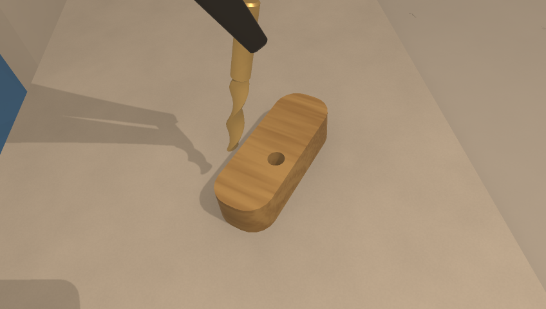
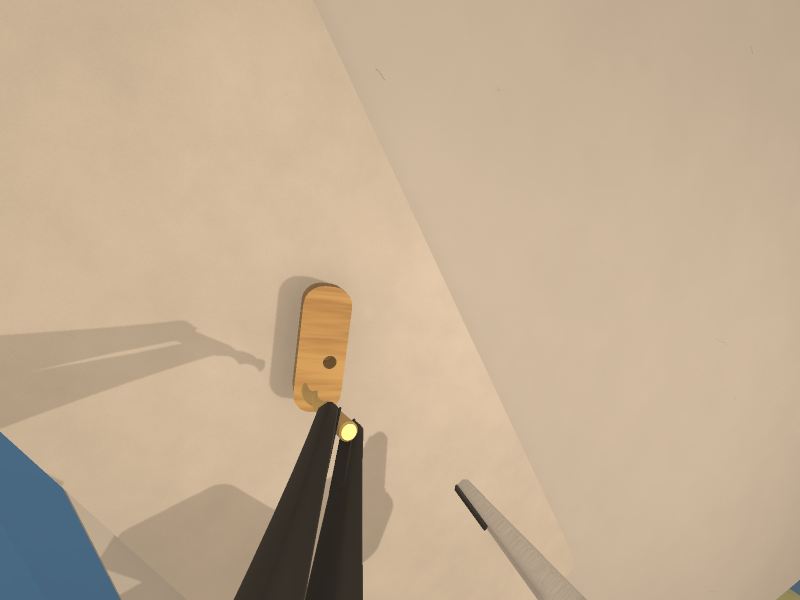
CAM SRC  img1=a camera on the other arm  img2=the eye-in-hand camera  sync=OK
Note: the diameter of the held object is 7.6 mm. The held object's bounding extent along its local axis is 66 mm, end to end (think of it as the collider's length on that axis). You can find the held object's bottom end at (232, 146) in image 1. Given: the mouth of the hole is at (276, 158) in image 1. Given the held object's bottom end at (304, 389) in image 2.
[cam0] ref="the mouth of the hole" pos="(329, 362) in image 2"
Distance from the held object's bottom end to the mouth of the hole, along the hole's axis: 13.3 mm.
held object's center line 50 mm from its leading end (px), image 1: (243, 45)
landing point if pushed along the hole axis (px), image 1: (237, 165)
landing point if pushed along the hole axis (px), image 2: (303, 380)
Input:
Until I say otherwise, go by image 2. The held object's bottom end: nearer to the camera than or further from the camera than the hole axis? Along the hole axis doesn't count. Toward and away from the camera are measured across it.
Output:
further
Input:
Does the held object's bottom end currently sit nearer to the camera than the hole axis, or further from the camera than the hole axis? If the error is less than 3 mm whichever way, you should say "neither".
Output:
further
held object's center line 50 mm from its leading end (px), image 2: (334, 418)
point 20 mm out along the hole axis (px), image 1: (272, 128)
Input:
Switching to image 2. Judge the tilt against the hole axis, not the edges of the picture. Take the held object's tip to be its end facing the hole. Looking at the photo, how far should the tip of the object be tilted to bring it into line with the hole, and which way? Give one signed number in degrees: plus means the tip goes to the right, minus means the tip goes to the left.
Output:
12°
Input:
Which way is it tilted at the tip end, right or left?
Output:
left
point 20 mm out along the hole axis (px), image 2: (334, 374)
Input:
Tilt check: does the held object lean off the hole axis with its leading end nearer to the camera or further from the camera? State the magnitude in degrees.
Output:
further, 6°
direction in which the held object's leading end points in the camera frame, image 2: [-0.50, -0.01, 0.87]
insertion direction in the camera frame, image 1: [0.08, 0.64, 0.76]
